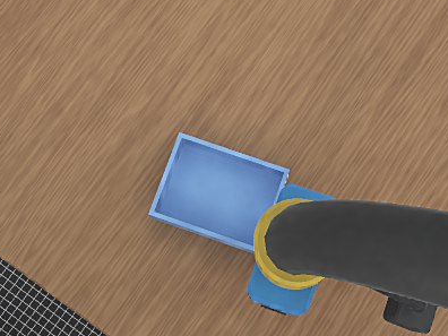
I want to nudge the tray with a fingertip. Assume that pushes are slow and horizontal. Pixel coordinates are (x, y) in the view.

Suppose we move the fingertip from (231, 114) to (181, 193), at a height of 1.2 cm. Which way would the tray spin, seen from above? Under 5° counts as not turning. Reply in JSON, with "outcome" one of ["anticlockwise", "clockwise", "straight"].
{"outcome": "anticlockwise"}
